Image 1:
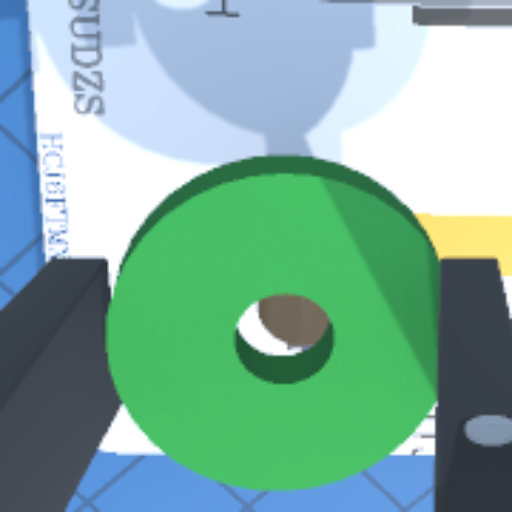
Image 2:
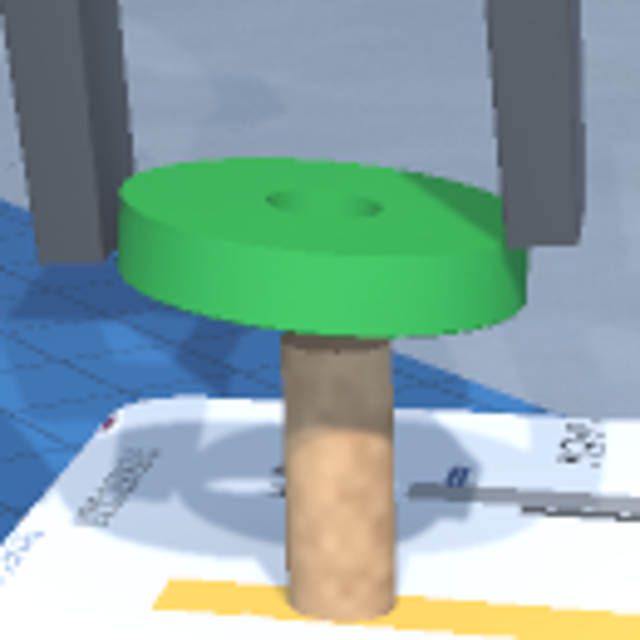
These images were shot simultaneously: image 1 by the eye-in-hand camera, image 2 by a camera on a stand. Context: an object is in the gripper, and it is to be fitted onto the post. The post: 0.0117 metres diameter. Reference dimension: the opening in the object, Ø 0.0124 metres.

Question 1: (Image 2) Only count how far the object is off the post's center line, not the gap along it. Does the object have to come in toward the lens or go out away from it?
in
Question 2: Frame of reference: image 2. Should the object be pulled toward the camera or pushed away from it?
pulled
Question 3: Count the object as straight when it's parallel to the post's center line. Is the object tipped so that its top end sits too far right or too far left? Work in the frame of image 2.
right
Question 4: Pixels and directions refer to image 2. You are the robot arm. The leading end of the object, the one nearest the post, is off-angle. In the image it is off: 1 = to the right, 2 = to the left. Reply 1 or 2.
2
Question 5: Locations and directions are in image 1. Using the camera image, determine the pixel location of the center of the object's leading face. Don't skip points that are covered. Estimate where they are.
[283, 312]
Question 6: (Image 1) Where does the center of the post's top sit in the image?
[300, 306]
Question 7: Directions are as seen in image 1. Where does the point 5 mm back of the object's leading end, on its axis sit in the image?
[284, 328]
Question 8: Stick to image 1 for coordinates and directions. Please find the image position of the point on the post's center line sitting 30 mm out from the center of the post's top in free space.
[287, 410]
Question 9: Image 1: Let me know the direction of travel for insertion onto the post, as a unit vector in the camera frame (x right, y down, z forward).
[-0.07, -0.33, 0.94]
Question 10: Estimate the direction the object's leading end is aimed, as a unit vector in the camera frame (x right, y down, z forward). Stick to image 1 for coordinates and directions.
[-0.15, -0.33, 0.93]
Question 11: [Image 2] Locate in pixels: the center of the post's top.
[336, 338]
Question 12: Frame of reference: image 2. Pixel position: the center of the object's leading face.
[318, 280]
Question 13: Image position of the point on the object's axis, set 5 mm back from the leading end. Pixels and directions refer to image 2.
[321, 235]
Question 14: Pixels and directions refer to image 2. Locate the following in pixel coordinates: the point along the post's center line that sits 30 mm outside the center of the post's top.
[329, 62]
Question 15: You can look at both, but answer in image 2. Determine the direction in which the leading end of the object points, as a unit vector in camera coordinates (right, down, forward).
[-0.04, 0.99, 0.14]
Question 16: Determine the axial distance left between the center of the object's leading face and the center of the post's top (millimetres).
5.8 mm
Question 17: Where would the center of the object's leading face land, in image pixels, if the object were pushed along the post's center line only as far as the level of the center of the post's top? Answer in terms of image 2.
[320, 333]
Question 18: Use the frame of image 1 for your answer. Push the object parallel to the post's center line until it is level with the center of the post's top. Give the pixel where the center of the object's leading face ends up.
[285, 295]
